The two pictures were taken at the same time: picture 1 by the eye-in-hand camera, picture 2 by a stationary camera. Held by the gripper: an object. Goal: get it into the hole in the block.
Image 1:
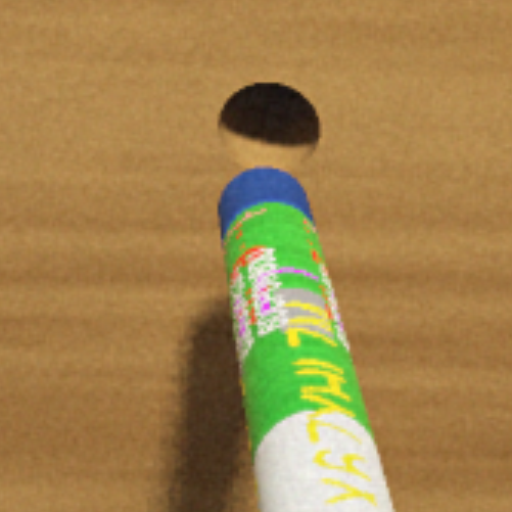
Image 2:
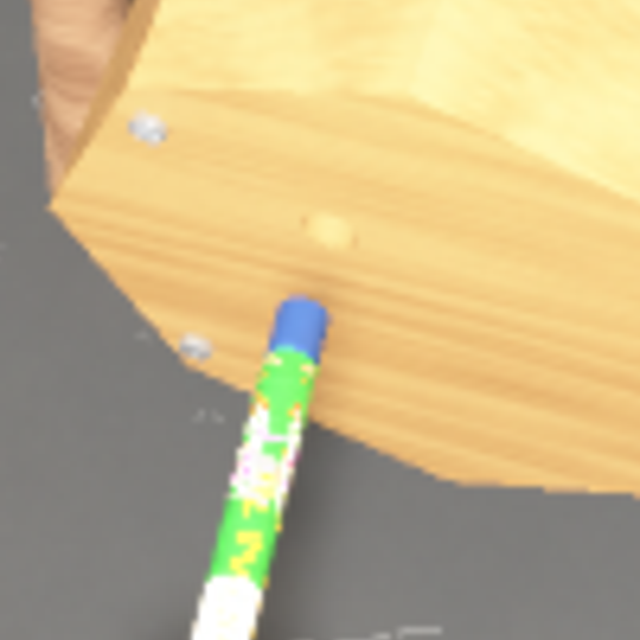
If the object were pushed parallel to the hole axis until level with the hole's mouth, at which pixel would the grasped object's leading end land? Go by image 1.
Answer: [272, 138]
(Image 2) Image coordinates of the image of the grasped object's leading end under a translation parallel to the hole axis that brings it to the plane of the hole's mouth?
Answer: [332, 235]
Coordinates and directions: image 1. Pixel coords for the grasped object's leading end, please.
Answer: [262, 206]
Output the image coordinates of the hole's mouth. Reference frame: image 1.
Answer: [269, 128]
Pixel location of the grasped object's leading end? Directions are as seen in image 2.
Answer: [304, 309]
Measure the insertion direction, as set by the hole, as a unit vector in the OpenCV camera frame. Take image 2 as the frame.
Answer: [0.28, -0.85, 0.45]
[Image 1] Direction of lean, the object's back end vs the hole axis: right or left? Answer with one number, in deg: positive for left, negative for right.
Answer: -6.3
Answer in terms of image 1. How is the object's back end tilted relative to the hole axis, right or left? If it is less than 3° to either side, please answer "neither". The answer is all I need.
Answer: right
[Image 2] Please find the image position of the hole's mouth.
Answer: [329, 231]
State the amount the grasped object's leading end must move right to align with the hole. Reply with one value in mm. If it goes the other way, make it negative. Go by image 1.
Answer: -0.4
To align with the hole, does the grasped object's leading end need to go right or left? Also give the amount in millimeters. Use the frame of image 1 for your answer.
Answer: 0.4 mm left
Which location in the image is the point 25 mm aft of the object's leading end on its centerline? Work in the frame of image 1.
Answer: [285, 316]
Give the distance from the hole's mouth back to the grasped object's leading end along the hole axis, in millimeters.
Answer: 12.6
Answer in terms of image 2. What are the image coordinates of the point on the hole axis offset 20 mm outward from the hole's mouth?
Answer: [285, 349]
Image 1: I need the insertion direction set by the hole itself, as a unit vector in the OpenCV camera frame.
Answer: [0.00, -0.53, 0.85]
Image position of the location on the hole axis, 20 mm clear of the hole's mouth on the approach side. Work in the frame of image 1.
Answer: [252, 239]
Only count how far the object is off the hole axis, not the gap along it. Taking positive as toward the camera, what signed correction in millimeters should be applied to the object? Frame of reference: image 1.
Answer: +0.9 mm
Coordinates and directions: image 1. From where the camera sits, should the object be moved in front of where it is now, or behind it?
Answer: in front
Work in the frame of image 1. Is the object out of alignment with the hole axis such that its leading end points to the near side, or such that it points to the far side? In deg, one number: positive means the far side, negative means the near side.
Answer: 11.3
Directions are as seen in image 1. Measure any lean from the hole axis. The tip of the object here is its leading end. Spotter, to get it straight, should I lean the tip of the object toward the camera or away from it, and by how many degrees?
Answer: Toward the camera, 11.3°
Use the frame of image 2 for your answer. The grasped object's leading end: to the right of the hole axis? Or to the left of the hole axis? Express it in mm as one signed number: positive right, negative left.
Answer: 0.5
